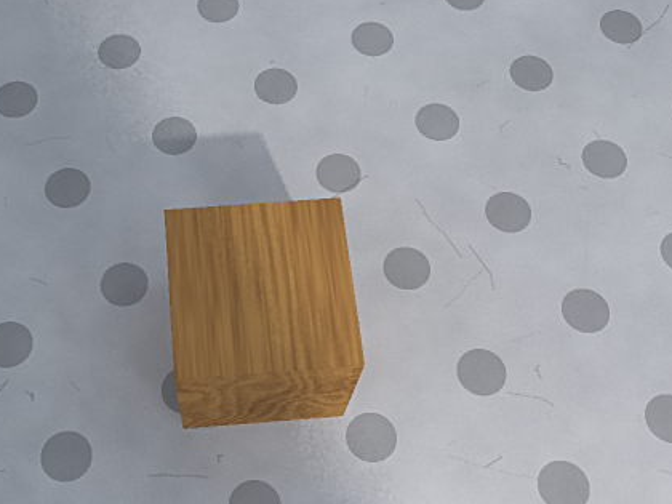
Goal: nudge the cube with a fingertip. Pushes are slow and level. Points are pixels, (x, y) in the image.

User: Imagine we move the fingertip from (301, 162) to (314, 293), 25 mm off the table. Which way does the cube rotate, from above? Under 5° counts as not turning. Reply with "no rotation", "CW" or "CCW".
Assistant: CW
